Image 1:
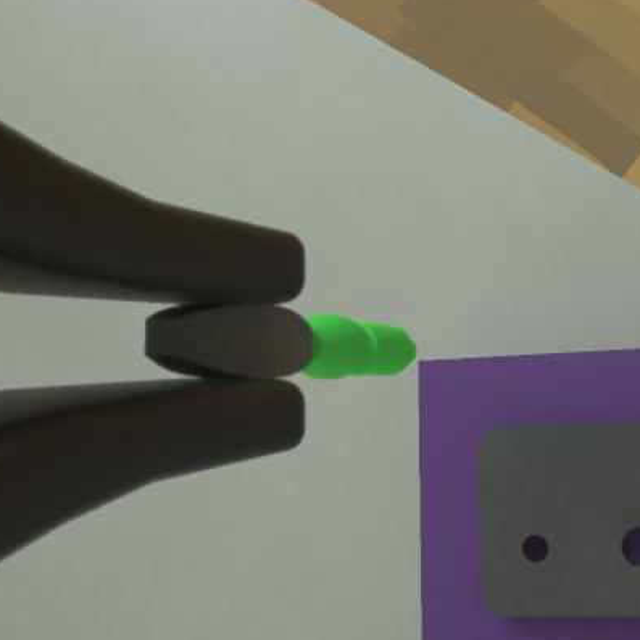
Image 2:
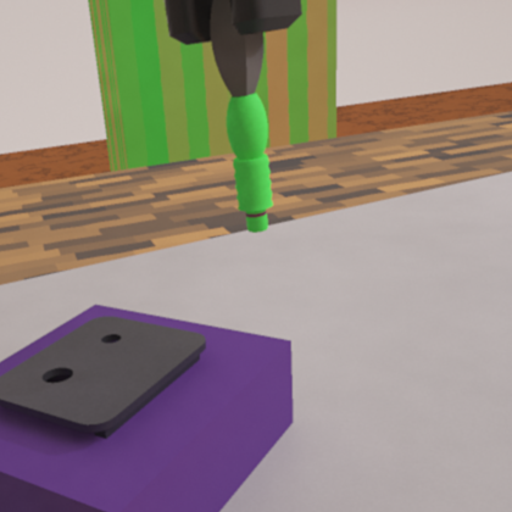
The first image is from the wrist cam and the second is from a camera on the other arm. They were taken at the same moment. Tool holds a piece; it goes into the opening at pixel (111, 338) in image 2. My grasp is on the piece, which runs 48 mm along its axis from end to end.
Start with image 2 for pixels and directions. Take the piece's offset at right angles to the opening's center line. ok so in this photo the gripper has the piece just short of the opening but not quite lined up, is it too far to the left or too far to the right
too far to the right
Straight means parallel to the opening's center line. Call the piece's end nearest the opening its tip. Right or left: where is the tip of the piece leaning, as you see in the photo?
right
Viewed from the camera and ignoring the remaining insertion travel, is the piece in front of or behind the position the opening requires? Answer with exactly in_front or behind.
in_front
